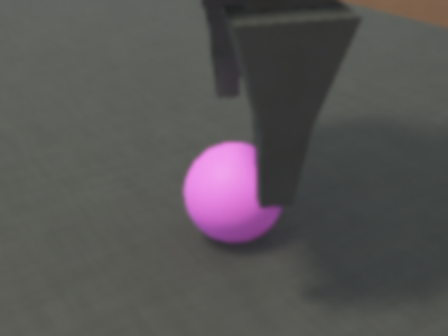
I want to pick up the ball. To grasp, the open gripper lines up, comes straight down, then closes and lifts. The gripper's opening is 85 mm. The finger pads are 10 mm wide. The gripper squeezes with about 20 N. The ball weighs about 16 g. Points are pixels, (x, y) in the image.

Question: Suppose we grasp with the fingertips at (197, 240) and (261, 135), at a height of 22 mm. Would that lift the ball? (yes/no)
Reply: yes
